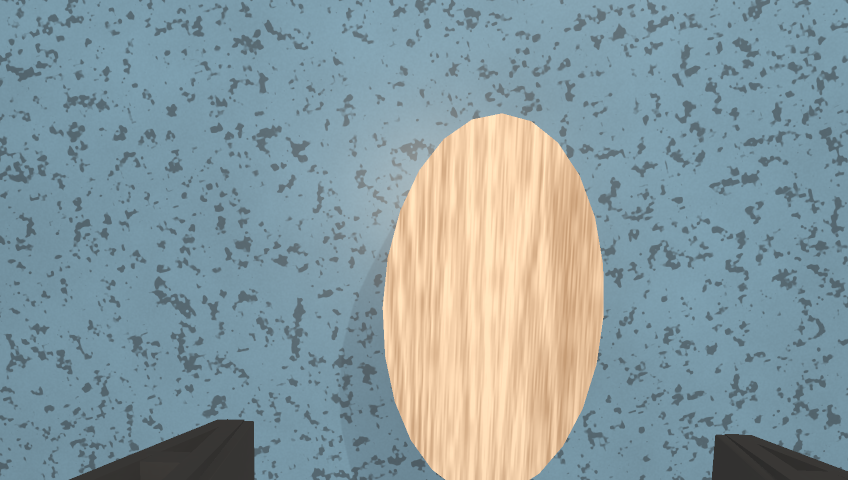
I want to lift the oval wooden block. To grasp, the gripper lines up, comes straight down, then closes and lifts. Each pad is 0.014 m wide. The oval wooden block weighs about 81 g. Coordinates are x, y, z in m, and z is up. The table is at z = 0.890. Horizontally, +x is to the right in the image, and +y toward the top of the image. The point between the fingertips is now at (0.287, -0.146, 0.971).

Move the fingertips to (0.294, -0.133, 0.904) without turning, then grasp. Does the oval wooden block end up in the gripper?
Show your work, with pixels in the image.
Open fingertips: (348, 302) and (619, 310)
Their height above the table: 0.014 m
Way in: clear.
The fingers overlap it by 0.015 m from their tips.
Width at the pads: 0.057 m
Once gripped, the pads press on it head-on.
Weight: about 81 g
Center of mass: (487, 300), 0.002 m horizontally from the middle of where it's gripped
The pads can hold that.
Answer: Yes
